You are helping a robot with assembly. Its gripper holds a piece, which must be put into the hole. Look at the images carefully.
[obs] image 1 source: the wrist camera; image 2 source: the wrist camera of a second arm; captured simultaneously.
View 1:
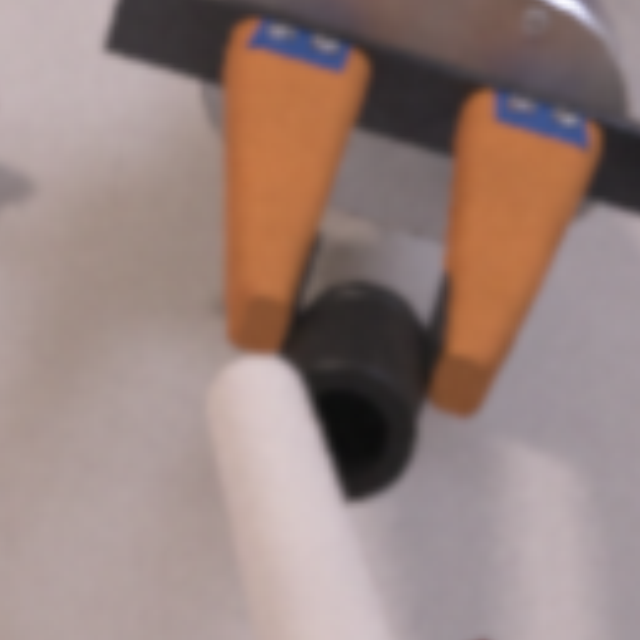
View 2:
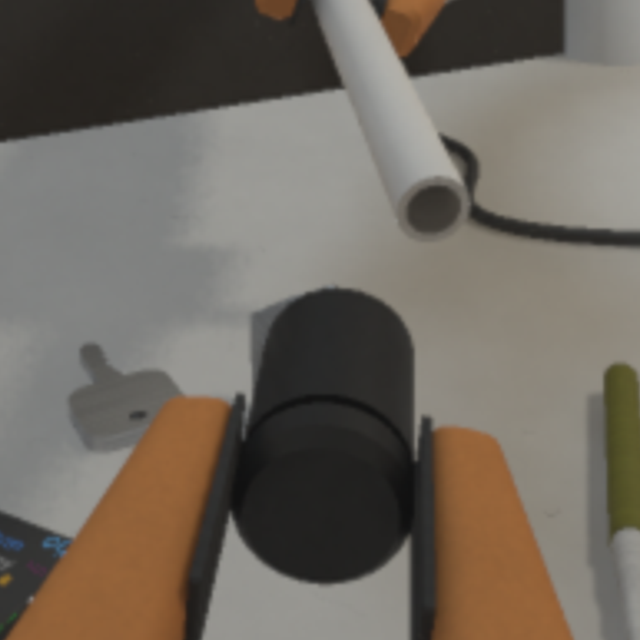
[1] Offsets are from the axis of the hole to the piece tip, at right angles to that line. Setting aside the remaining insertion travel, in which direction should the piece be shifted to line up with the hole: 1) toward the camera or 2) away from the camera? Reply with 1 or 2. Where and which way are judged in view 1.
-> 2

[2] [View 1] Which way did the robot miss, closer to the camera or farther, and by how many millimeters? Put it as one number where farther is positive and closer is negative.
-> -10 mm

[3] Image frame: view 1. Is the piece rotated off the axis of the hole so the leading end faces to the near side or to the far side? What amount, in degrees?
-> Far side, 5°

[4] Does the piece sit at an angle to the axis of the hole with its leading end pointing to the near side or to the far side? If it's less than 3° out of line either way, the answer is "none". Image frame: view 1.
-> Far side

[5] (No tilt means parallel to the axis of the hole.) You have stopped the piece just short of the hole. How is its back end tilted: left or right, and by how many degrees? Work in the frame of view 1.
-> Right, 15°

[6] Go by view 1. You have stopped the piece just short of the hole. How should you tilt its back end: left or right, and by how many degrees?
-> Left, 15°

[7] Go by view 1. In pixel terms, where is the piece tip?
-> (255, 402)

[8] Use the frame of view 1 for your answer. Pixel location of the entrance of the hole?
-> (340, 434)

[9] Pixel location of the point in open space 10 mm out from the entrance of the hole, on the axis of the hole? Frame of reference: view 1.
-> (330, 481)

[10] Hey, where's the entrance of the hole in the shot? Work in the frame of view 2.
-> (339, 354)

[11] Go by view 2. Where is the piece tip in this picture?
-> (433, 209)

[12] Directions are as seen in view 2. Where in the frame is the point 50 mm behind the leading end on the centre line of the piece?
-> (355, 37)

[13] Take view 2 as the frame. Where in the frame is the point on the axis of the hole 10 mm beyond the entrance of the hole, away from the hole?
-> (345, 303)

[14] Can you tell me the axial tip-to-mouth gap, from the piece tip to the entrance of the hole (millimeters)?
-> 17 mm

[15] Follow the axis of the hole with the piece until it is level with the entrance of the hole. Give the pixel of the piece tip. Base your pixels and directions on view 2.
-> (436, 284)

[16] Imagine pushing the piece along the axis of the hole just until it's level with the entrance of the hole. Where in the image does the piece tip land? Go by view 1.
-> (280, 328)
